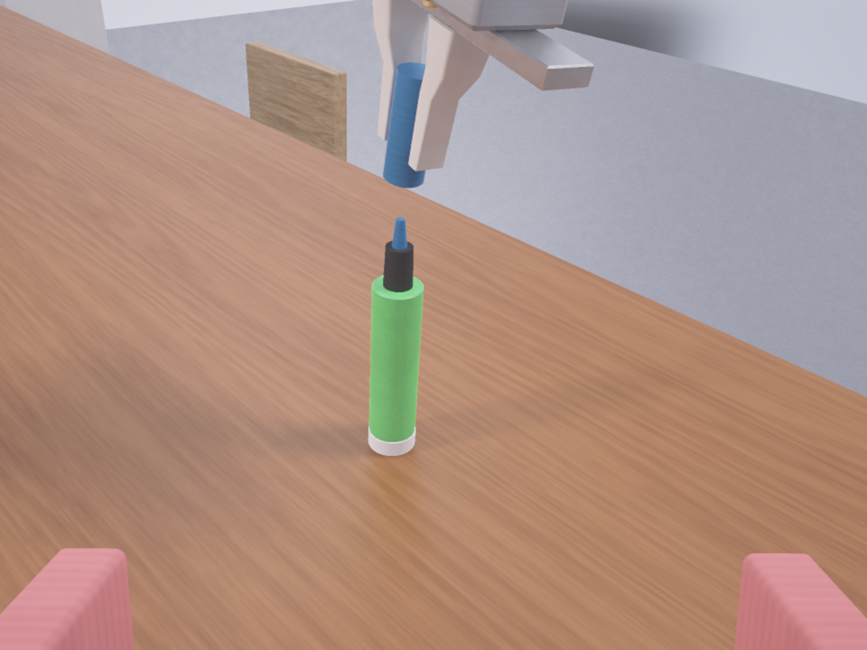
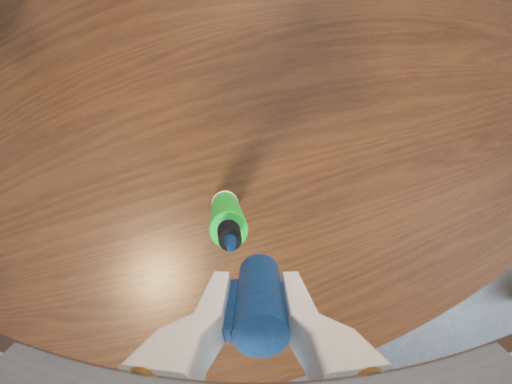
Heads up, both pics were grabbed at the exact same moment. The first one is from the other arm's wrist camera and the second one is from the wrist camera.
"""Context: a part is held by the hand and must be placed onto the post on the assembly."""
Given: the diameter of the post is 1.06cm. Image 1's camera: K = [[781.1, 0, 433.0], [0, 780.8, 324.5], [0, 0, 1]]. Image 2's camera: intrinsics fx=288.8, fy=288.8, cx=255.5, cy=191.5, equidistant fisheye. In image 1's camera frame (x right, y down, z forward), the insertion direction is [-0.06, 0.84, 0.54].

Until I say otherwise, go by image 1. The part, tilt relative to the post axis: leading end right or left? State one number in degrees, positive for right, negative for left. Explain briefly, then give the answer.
Leading end at [403, 178]
30 mm back along its center line: [416, 92]
If it were straight, that would be at [407, 88]
The difference has a component of 9.3 px right
At about 3.2 px/mm, that's 9.3 / 3.2 = 2.9 mm
Its rear end leans asin(2.9 / 30) = 6° that way, so its leading end points left
Answer: -6

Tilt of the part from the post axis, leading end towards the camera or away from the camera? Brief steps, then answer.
Leading end at [403, 178]
30 mm back along its center line: [416, 92]
If it were straight, that would be at [407, 88]
The difference has a component of 2.6 px towards the camera
At about 0.91 px/mm, that's 2.6 / 0.91 = 2.9 mm
Its rear end leans asin(2.9 / 30) = 6° that way, so its leading end points away from the camera
Answer: Away

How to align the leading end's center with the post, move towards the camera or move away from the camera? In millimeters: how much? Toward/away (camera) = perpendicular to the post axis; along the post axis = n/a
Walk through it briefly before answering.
Image 1: leading end at [403, 178], post at [400, 218]
Image 2: leading end at [259, 271], post at [231, 248]
Let g be the gap along the axis, d the offset away from image 1's camera, and s the offset to the right in image 1
s ≈ 0.4 mm
In image 1 it looks 13.5 mm out along the axis: 0.91 g + 0.42 d = 13.5
In image 2 it looks 8.5 mm across the axis (right is positive): 0.8 d - 0.6 s = 8.5
Solving: g = 9.8 mm, d = 10.9 mm
Answer: Towards, 10.9 mm

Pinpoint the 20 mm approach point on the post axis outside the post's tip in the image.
[403, 161]

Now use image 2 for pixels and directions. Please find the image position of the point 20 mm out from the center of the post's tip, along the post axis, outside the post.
[234, 269]

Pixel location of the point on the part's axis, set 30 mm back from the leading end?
[260, 321]

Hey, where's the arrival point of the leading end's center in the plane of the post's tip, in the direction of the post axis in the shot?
[255, 261]

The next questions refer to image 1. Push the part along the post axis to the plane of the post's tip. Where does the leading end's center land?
[402, 205]

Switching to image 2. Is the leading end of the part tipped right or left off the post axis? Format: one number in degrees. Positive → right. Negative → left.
+8
